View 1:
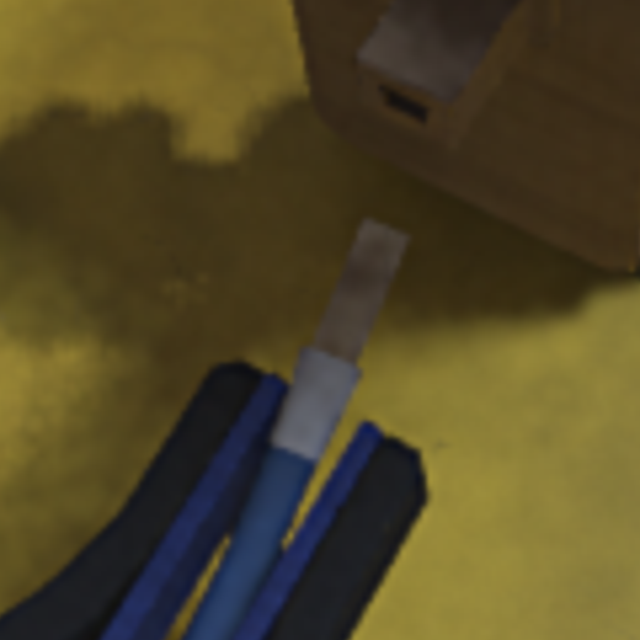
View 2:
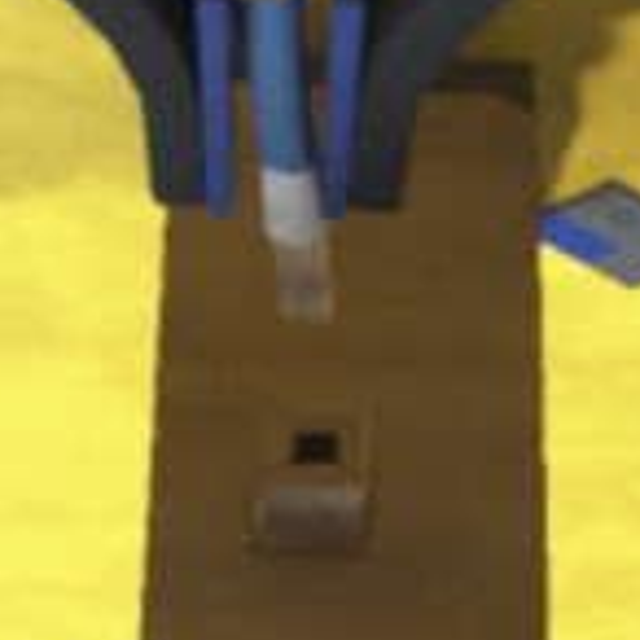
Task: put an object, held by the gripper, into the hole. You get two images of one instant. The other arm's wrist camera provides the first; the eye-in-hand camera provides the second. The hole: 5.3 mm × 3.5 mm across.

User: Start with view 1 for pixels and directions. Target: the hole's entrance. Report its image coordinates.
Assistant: (404, 105)

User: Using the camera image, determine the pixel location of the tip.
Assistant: (386, 230)

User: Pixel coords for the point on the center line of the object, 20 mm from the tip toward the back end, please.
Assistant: (306, 423)

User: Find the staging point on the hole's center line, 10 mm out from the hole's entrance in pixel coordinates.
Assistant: (348, 188)

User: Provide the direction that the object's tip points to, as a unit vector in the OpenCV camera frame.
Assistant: [0.35, -0.89, 0.30]

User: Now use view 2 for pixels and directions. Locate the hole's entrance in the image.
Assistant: (316, 448)

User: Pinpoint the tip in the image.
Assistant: (310, 307)

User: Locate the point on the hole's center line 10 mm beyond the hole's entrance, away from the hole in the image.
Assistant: (321, 411)

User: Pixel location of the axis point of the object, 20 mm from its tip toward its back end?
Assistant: (292, 177)

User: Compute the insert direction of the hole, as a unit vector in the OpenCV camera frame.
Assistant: [-0.07, 0.34, 0.94]

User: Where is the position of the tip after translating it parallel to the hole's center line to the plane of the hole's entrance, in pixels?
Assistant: (307, 336)

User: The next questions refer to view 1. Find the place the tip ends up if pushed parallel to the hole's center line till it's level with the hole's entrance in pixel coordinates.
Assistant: (423, 173)

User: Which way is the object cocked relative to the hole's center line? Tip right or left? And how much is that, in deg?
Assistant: 10° left

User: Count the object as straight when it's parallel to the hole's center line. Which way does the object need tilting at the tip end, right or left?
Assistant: Right

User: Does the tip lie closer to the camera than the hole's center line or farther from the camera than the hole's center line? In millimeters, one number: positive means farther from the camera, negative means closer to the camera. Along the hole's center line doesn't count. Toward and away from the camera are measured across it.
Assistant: 11.5

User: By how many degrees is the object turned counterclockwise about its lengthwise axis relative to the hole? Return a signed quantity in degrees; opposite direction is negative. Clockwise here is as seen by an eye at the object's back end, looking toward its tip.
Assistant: -14

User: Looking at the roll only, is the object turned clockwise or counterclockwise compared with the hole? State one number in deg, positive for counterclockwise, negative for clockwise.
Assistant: -14

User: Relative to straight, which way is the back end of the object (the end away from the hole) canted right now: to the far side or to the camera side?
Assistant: Far side

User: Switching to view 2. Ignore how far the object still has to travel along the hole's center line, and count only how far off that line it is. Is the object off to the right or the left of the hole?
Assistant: It's off to the left.
